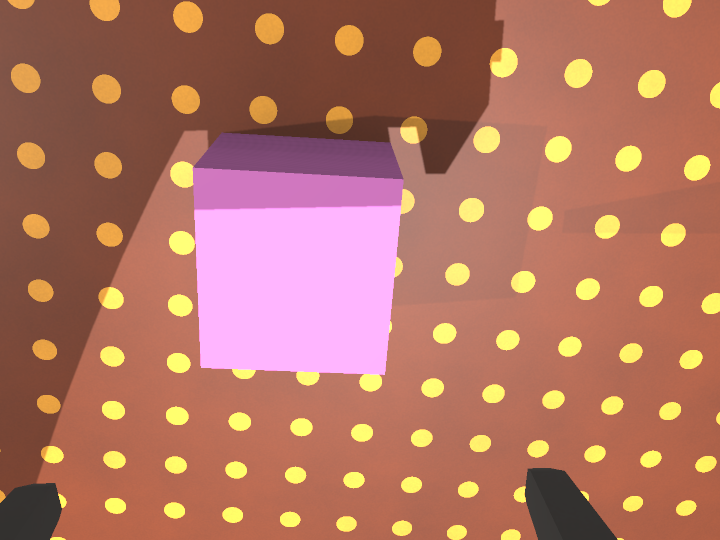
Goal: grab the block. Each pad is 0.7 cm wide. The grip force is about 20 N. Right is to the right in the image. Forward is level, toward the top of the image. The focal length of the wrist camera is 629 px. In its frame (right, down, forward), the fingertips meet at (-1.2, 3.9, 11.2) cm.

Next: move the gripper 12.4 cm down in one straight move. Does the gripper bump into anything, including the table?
Yes

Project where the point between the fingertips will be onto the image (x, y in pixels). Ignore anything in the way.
(316, 239)
